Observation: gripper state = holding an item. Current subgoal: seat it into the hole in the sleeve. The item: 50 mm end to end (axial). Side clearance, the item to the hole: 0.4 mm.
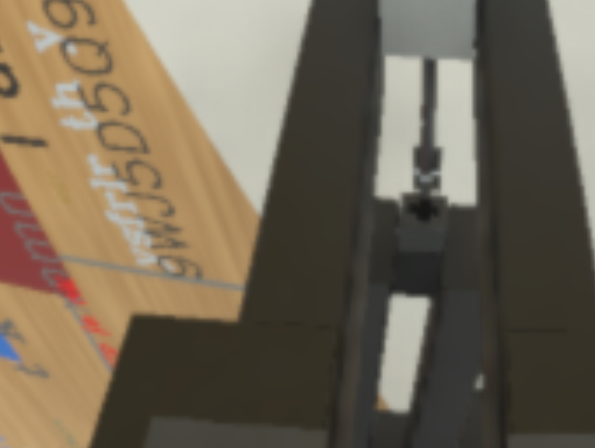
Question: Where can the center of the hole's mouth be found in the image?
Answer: (424, 209)
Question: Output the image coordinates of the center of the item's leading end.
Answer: (426, 187)
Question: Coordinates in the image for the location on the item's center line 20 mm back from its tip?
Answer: (428, 104)
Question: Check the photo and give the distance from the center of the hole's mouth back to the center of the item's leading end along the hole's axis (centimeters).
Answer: 0.69
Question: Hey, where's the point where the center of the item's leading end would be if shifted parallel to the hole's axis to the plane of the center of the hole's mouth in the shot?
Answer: (423, 210)
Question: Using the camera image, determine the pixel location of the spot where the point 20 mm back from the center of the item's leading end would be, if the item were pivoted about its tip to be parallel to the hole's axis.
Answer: (437, 111)
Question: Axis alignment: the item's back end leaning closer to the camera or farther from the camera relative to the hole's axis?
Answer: farther
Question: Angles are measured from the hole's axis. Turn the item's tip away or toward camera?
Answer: away
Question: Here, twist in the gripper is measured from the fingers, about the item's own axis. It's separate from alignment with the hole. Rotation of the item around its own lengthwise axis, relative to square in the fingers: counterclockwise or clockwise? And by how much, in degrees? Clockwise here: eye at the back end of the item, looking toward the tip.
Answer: Can't tell exactly from this view: probably between 34° clockwise and 8° counterclockwise. A closer look or another angle would help.
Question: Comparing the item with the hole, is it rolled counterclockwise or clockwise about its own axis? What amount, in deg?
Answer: Can't tell exactly from this view: probably between 39° clockwise and 2° counterclockwise. A closer look or another angle would help.
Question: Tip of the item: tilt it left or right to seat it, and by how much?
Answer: Left by 5°
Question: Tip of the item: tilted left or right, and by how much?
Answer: Right by 5°
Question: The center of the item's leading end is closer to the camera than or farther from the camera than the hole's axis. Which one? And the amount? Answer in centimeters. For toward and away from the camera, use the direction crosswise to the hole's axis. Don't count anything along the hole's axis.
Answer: 0.04 cm closer
